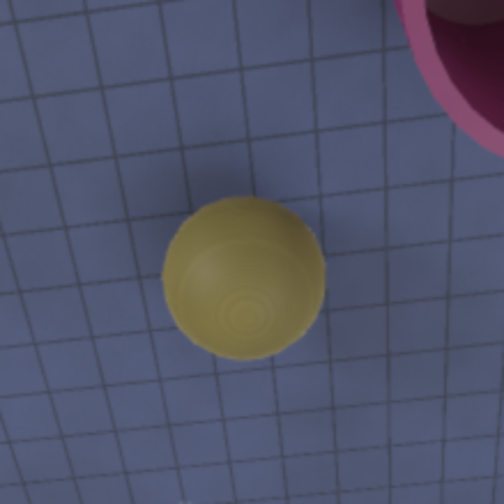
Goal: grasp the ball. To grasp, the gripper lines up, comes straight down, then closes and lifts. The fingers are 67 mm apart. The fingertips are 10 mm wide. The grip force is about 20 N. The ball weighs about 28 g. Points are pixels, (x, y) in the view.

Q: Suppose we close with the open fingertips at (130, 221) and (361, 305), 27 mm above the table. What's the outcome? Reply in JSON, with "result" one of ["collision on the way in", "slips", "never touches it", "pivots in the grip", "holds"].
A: {"result": "holds"}
